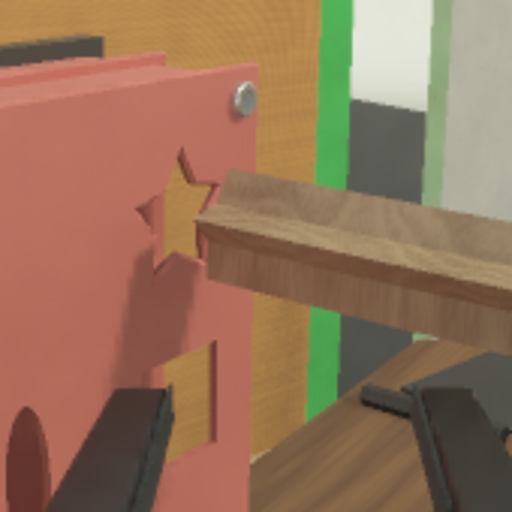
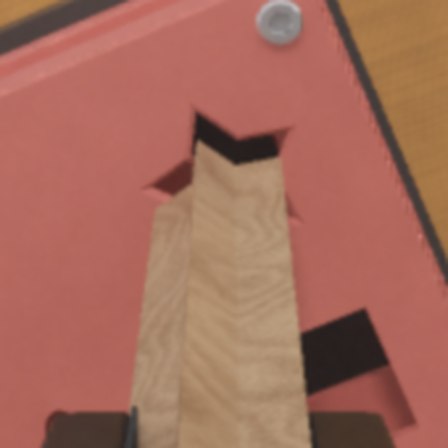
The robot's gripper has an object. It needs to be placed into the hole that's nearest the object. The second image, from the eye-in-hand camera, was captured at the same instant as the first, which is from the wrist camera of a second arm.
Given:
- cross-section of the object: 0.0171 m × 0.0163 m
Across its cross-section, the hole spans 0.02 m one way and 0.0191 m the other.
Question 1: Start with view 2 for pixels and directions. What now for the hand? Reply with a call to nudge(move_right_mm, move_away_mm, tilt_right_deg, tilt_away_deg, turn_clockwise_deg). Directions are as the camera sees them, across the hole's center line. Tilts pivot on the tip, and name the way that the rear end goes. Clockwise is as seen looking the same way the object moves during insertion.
nudge(0.2, 0.5, 0, 0, 0)
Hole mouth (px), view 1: (181, 218)
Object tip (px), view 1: (227, 225)
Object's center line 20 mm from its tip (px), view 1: (337, 250)
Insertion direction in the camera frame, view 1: [-0.83, -0.16, 0.54]
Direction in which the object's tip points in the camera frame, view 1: [-0.83, -0.16, 0.54]
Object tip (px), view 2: (226, 202)
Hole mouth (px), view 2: (228, 182)
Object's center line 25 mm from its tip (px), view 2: (226, 278)
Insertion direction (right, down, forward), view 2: [0.00, -0.29, 0.96]
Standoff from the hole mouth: 9.3 mm
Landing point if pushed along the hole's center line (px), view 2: (226, 179)
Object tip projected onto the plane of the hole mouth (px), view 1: (181, 215)
